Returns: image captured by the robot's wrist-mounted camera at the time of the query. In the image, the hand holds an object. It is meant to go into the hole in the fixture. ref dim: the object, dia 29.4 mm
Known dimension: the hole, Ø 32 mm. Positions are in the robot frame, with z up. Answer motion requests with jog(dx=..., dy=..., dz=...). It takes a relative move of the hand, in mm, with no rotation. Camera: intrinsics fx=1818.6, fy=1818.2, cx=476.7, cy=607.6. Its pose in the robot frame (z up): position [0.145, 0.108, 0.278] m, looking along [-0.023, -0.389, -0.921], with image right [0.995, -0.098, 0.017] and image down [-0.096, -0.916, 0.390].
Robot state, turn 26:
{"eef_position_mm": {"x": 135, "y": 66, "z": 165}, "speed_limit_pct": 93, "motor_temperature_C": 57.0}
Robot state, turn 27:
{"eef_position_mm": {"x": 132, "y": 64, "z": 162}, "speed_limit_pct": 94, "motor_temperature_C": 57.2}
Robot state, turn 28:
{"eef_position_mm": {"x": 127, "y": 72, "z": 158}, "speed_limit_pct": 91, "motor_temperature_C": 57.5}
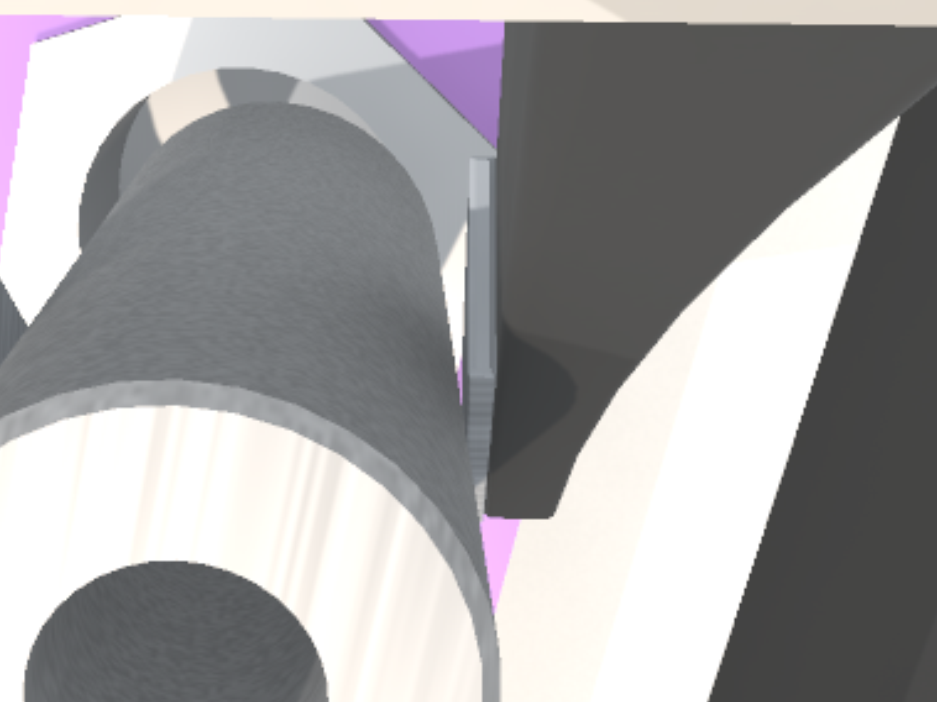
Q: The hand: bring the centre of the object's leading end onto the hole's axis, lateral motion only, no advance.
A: jog(dx=-4, dy=1, dz=0)

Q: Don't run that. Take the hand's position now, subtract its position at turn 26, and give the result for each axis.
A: {"x": -8, "y": 6, "z": -7}
